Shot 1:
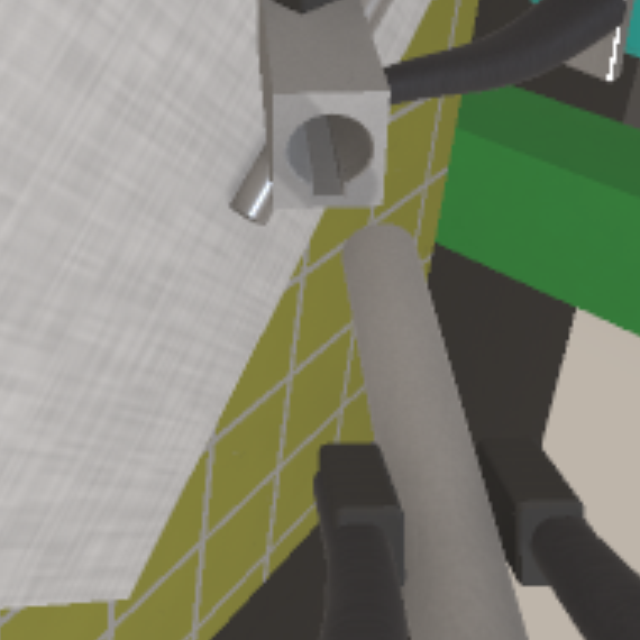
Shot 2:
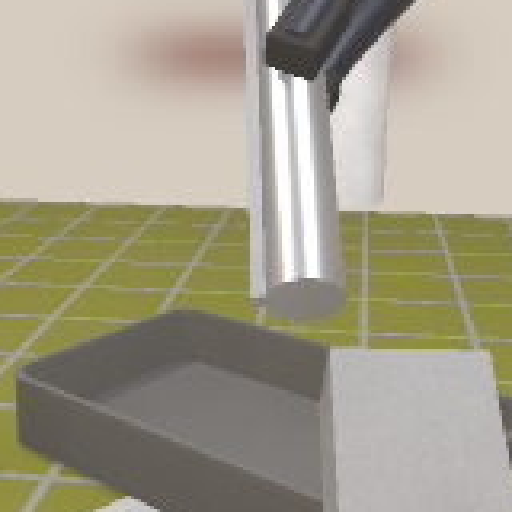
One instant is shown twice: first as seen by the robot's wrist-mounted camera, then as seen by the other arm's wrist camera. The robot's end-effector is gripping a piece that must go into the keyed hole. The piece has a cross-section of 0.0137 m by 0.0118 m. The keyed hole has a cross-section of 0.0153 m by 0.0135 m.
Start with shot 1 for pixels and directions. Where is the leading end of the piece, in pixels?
(379, 253)

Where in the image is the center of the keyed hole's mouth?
(329, 151)

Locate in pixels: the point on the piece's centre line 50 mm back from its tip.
(448, 553)

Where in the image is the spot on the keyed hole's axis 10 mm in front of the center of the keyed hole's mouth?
(337, 189)

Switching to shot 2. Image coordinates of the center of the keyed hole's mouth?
(399, 379)

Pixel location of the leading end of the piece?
(305, 300)

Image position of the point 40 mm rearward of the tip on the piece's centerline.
(292, 96)

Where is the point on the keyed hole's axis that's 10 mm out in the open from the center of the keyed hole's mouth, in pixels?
(392, 317)

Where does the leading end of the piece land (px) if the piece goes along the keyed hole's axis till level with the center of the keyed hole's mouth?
(307, 353)

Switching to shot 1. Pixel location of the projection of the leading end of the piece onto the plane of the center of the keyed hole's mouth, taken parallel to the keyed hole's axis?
(371, 220)

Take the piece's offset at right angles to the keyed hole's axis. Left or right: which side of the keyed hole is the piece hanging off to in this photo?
right

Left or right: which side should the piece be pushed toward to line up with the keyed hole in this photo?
left

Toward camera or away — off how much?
15 mm away from the camera.

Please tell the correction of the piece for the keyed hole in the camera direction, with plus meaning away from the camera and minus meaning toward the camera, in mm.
-15 mm

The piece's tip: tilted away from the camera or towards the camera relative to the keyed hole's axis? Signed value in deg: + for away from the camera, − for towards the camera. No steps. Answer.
-1

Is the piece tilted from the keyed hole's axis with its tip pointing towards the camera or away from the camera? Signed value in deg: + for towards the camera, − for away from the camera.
1

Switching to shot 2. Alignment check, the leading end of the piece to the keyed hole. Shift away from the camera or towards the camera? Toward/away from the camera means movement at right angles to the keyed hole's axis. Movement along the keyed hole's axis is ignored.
Away
